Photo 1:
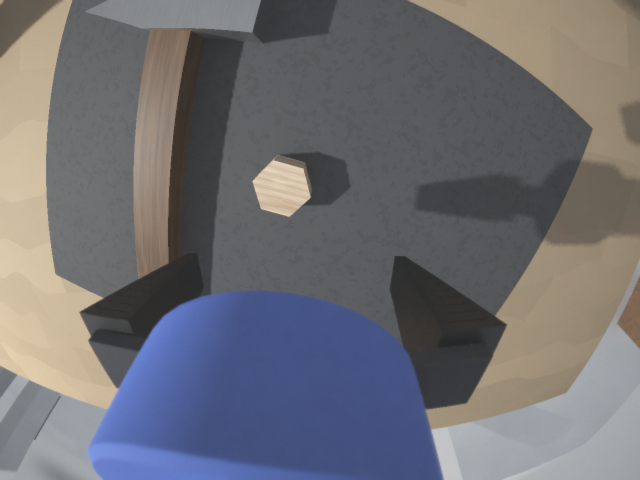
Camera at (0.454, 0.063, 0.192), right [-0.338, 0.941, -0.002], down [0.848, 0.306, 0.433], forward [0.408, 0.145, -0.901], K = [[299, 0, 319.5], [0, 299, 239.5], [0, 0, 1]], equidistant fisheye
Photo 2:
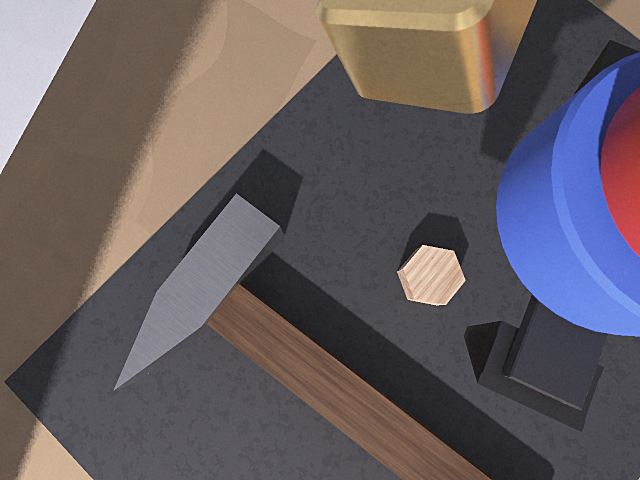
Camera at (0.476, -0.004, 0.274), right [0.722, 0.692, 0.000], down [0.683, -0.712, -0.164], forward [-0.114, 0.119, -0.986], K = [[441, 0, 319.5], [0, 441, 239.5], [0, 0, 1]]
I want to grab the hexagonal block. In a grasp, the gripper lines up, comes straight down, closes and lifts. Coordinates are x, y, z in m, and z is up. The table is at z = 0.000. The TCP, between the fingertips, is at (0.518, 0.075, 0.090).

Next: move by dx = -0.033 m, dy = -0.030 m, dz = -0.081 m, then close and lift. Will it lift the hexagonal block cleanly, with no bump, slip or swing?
No

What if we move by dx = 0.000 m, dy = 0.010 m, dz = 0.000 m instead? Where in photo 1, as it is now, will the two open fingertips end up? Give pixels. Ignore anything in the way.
(222, 277) and (412, 279)

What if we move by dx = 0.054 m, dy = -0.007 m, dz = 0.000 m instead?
(177, 346) and (328, 356)
